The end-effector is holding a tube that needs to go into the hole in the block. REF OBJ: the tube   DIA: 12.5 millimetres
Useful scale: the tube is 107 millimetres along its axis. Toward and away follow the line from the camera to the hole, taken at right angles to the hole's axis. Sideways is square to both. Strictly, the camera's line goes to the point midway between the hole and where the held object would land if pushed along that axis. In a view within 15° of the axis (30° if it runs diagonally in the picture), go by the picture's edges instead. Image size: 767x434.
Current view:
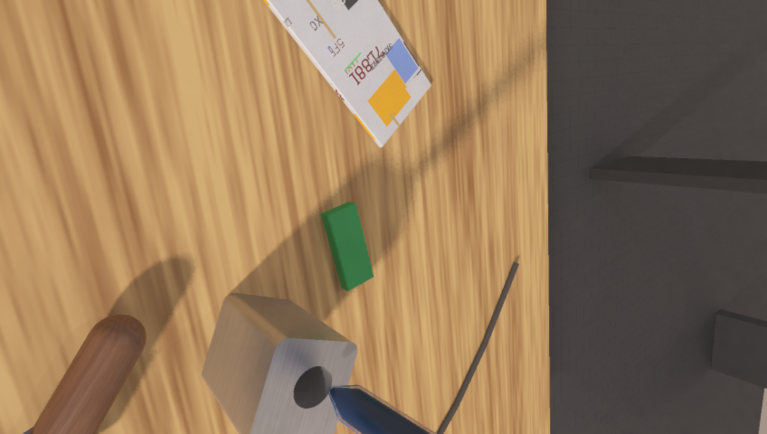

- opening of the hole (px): [313, 387]
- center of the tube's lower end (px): [331, 390]
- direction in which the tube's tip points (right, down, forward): [-0.68, -0.11, 0.73]
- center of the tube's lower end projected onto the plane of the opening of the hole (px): [321, 381]
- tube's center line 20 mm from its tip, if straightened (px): [364, 419]
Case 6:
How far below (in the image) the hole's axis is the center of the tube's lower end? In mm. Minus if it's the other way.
-3.3
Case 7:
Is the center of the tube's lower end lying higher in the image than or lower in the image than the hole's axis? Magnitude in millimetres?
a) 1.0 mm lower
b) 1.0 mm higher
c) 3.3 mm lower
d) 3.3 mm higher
d
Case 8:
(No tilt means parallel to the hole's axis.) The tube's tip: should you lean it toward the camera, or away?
away
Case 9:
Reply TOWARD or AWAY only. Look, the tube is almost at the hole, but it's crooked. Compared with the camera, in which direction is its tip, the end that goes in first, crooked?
TOWARD
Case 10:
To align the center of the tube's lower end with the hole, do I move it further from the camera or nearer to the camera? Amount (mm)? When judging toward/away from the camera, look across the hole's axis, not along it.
1.2 mm nearer
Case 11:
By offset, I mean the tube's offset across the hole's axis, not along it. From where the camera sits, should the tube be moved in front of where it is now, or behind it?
in front
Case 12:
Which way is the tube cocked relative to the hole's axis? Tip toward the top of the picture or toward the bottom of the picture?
down
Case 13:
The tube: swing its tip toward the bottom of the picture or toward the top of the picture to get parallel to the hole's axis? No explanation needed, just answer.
up
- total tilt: 5.0°
